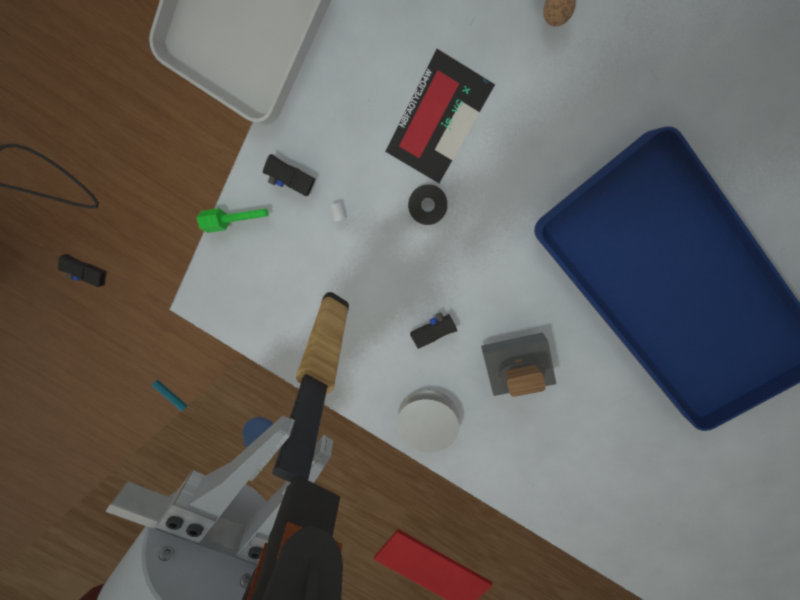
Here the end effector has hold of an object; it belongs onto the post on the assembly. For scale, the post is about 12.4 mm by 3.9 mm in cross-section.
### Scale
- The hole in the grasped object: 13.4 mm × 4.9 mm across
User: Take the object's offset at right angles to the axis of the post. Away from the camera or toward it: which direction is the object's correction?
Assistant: Toward the camera.

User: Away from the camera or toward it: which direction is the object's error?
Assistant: Away from the camera.

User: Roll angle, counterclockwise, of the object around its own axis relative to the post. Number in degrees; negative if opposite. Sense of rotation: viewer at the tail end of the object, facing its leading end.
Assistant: 0

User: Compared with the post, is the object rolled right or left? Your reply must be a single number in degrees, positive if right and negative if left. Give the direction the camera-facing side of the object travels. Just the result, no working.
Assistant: 0

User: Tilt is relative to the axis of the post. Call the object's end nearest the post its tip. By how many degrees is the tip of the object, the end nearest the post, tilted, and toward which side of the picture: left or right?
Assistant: 4° to the right

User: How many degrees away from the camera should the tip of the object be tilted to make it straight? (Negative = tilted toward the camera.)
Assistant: 4°

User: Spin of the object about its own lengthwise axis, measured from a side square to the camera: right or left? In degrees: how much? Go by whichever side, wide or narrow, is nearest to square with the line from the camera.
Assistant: 21° right
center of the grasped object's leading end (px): [313, 491]
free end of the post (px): [290, 477]
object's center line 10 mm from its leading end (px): [305, 520]
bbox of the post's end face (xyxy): [270, 466, 309, 488]
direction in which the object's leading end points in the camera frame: [0.04, -0.45, 0.89]
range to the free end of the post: 14.2 cm

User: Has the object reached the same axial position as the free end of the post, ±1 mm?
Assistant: yes
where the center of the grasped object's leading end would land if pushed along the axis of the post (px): [314, 489]
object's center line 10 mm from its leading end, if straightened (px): [308, 519]
